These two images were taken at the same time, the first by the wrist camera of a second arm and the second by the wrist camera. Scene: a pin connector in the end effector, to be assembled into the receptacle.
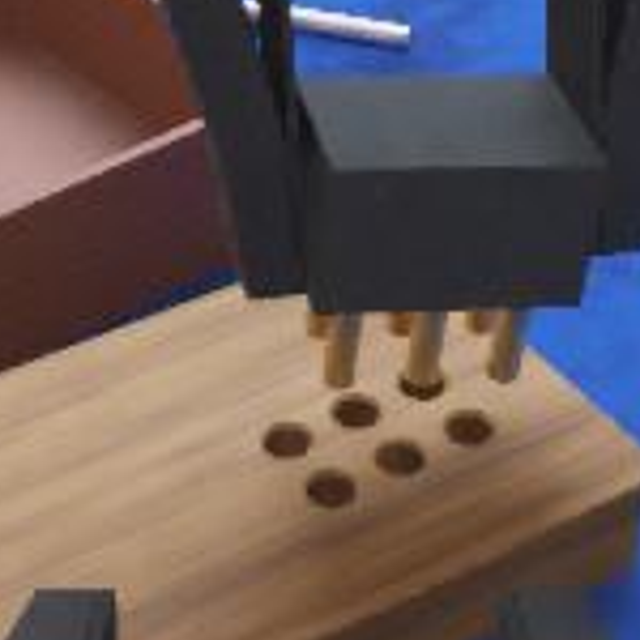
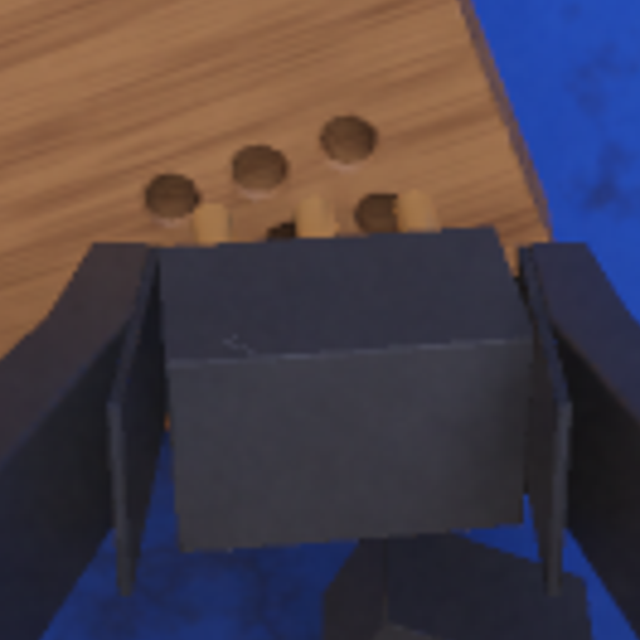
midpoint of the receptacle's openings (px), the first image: x=378, y=433
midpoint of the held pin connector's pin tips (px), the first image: x=410, y=352
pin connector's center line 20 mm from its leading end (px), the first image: x=429, y=233
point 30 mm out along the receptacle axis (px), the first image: x=381, y=268
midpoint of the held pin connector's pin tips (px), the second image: x=313, y=256
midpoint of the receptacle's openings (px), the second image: x=276, y=209
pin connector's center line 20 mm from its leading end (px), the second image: x=332, y=352
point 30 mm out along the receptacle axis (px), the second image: x=268, y=355
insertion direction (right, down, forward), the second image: [0.00, -0.47, 0.88]
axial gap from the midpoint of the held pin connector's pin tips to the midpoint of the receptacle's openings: 13.0 mm
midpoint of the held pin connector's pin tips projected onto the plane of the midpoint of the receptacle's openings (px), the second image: x=315, y=197
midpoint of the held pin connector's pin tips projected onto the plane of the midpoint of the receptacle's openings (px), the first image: x=408, y=420

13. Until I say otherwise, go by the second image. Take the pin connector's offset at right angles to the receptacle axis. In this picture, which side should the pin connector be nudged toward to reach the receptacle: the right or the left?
It should be nudged toward the left.

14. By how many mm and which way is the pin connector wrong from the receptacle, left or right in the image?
4.8 mm right

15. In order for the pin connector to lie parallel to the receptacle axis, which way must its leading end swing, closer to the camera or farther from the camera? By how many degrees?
3° closer

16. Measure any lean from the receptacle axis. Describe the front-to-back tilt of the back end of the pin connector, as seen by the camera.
Leaning toward the camera

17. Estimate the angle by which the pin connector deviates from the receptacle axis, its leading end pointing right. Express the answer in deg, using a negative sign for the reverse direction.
-7

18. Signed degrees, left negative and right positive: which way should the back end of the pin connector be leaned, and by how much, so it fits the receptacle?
-7°

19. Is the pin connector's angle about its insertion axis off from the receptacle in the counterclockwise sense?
No.

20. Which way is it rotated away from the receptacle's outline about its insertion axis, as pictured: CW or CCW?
CW
